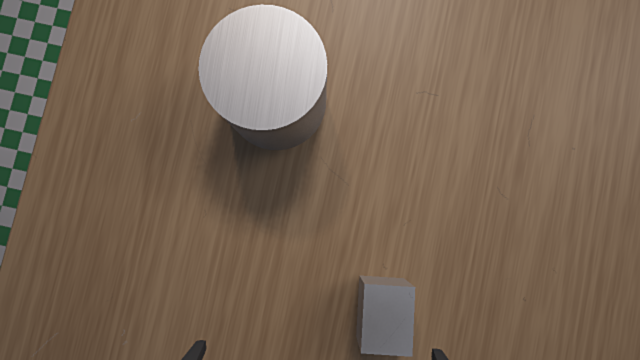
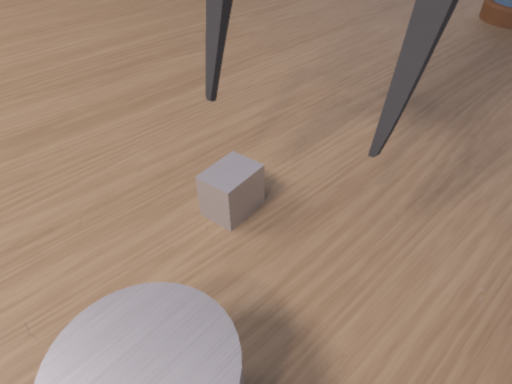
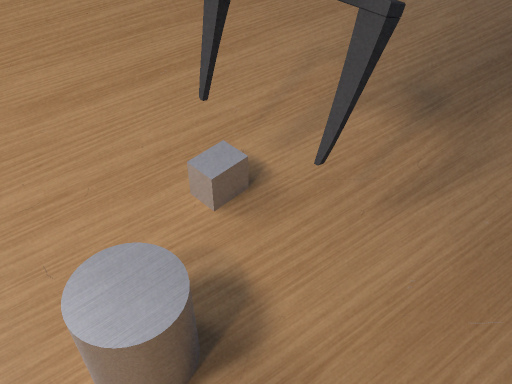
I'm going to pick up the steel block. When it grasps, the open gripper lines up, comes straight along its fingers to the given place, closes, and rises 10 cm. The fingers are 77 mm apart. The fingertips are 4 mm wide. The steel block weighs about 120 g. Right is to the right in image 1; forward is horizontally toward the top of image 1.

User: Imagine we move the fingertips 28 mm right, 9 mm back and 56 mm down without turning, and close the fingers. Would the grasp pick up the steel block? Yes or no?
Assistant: Yes
